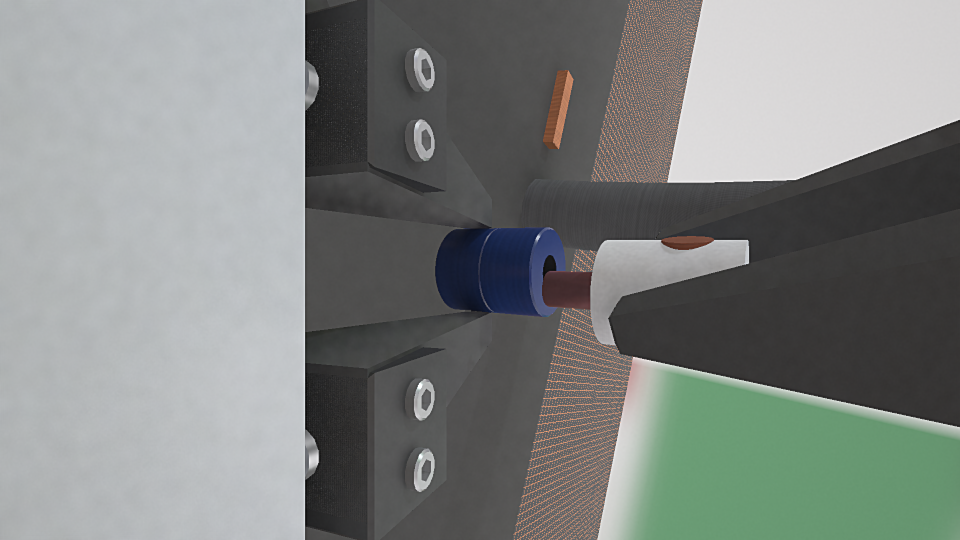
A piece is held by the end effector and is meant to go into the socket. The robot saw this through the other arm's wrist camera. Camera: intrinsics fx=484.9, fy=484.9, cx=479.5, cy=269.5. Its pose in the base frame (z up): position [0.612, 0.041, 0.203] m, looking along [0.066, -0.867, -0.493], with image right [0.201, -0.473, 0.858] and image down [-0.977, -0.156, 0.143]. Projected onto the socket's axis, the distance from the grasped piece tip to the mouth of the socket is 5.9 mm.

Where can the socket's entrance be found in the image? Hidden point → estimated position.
(549, 272)
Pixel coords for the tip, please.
(548, 288)
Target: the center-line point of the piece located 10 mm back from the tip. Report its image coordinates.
(601, 291)
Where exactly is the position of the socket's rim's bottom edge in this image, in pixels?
(549, 289)
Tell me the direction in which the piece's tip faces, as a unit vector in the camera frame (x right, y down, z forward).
[-0.86, -0.03, 0.52]
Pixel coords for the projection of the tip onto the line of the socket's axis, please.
(575, 273)
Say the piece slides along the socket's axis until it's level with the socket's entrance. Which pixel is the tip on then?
(520, 287)
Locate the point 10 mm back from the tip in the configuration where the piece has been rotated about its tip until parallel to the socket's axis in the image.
(601, 291)
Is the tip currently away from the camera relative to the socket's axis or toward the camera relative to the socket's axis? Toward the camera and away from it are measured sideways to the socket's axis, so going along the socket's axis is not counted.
Toward
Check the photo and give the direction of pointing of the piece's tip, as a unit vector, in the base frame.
[-0.11, -0.04, -0.99]
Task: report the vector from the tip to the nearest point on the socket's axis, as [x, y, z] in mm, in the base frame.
[5.0, -13.6, 0.0]
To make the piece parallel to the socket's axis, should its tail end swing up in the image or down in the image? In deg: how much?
0 deg
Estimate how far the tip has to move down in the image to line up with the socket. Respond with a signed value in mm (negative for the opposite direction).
-3.3
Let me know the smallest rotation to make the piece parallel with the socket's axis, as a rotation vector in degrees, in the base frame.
[0, 0, 0]
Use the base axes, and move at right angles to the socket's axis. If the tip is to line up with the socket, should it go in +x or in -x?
+x
